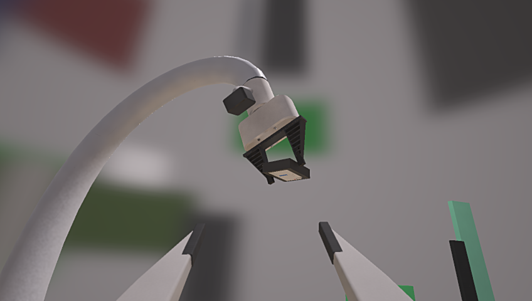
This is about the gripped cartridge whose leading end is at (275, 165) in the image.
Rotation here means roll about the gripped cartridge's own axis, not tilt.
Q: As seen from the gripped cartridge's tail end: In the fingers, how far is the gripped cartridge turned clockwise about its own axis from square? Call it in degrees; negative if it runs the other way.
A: -20.7

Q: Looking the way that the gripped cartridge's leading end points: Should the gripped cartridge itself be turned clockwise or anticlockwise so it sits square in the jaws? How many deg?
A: 20.7 degrees clockwise
